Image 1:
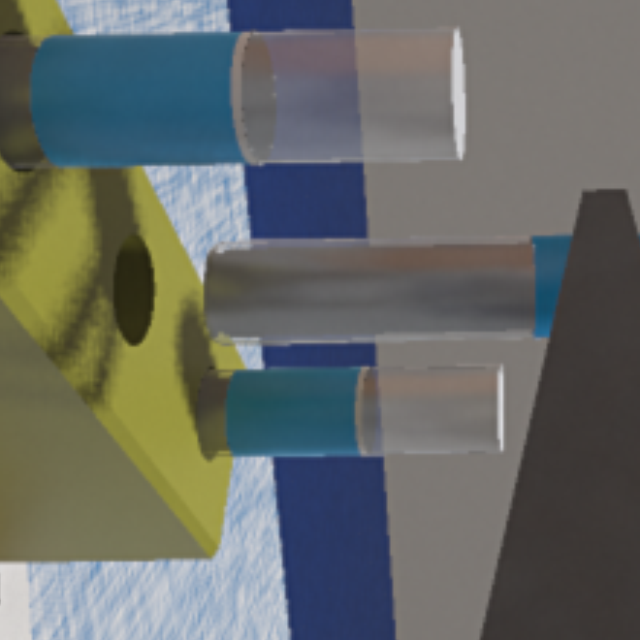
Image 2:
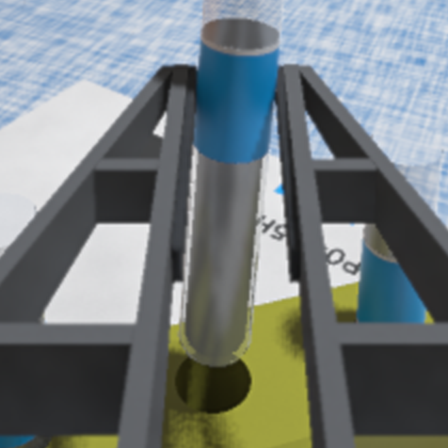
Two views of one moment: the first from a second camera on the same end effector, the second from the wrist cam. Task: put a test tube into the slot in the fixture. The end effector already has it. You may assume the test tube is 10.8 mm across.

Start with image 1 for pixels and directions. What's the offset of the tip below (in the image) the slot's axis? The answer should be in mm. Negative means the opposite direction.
+0.5
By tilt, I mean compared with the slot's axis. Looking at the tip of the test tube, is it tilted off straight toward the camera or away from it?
Toward
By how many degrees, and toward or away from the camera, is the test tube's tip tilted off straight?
6 degrees, toward the camera.
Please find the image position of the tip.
(213, 293)
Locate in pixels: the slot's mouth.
(135, 289)
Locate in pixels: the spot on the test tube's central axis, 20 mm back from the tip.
(408, 289)
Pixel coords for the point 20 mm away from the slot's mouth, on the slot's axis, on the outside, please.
(327, 286)
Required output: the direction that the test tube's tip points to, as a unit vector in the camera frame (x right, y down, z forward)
[-1.00, 0.02, -0.09]
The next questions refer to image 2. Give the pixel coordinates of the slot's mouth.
(213, 380)
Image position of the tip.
(214, 341)
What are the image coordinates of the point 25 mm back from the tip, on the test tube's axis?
(227, 192)
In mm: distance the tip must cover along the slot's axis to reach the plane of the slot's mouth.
8.3 mm
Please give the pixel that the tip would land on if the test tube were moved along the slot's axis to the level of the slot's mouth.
(213, 384)
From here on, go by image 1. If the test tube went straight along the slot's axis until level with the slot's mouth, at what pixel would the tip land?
(133, 294)
